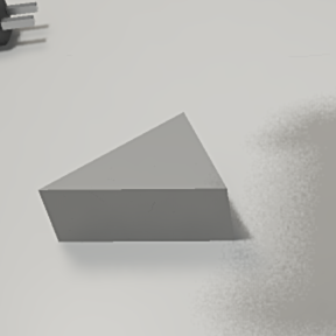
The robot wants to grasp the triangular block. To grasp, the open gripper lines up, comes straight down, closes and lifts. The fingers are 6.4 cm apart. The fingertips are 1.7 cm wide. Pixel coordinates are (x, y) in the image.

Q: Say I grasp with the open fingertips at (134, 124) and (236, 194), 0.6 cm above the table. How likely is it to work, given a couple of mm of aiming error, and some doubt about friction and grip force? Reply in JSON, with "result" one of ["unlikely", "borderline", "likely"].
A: {"result": "borderline"}
